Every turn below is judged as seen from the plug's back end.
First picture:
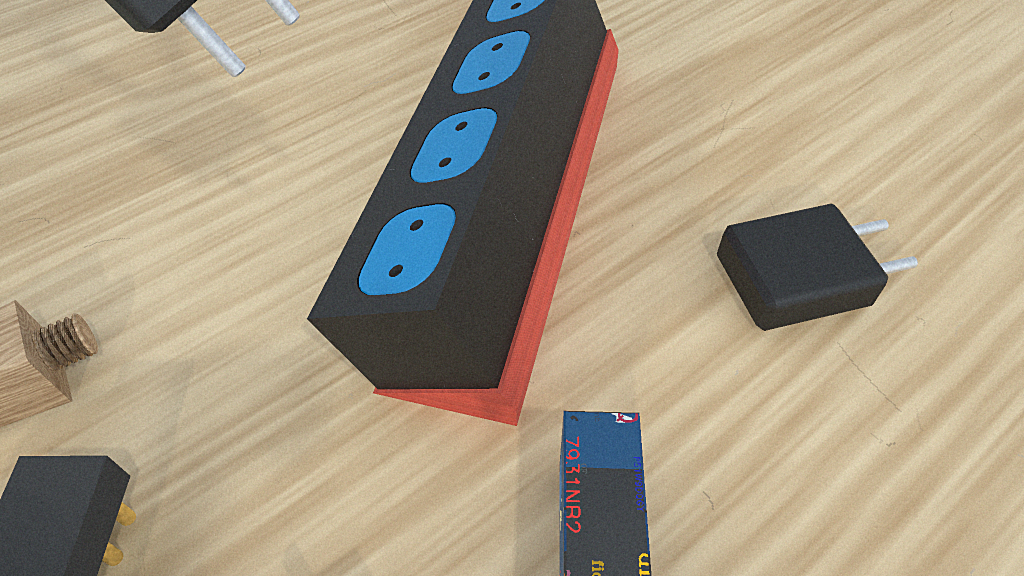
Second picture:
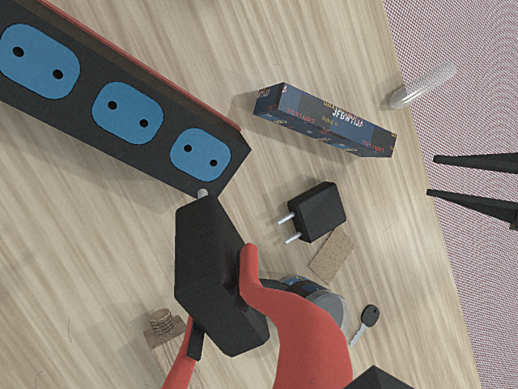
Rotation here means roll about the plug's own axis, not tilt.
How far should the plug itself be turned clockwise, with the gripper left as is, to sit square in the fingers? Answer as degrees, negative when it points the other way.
-29
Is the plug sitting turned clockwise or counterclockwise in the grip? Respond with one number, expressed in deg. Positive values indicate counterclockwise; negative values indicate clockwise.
-29
